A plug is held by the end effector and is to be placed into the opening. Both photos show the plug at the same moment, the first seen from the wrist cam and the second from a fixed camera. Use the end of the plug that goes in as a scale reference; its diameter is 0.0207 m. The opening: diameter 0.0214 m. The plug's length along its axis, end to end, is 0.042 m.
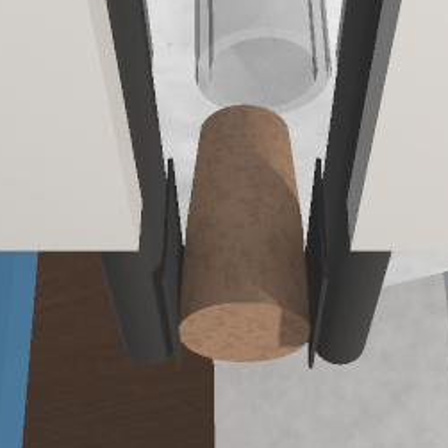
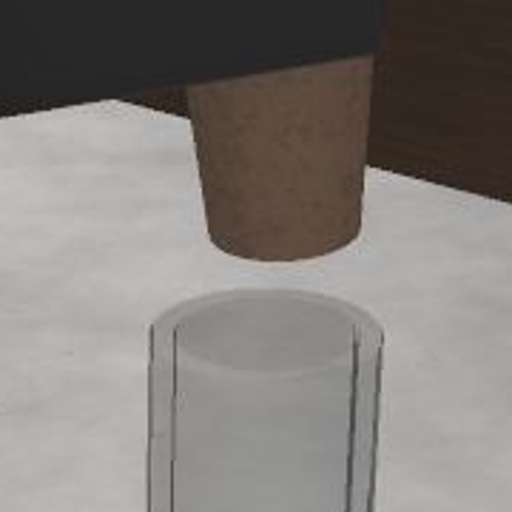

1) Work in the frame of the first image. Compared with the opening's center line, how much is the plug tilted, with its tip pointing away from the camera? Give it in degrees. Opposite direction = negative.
5
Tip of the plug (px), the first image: (244, 135)
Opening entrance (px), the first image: (263, 74)
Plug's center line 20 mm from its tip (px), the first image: (244, 222)
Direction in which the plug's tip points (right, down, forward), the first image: [0.00, -0.87, 0.50]
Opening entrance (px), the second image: (267, 332)
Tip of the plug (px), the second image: (285, 229)
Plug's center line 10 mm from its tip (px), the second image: (281, 147)
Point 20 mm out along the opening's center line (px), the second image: (273, 170)
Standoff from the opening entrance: 14.4 mm
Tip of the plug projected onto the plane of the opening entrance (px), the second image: (280, 346)
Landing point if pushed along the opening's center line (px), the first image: (242, 74)
